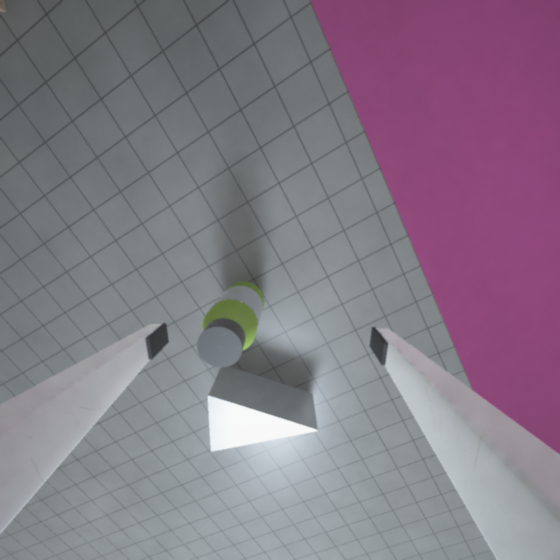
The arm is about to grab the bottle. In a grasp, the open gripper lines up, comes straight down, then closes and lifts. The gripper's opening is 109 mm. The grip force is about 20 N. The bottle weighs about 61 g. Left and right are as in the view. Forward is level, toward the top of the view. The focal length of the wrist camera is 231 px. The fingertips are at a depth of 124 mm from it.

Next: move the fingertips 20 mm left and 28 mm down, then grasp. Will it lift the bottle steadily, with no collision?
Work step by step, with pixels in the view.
Open fingertips: [159, 312] and [324, 315]
Their height above the table: 68 mm
Way in: clear.
The fingers overlap it by 15 mm from their tips.
They only catch its edge, so the first finger pushes it aside.
Answer: No

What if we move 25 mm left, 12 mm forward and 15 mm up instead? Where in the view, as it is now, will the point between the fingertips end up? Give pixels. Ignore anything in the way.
[210, 325]

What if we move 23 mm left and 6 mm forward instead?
[224, 323]

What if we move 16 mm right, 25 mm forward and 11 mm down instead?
[298, 285]

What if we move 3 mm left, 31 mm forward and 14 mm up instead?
[256, 287]

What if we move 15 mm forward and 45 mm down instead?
[272, 285]

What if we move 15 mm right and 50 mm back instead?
[293, 410]

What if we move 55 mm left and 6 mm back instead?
[169, 342]

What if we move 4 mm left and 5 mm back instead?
[259, 343]
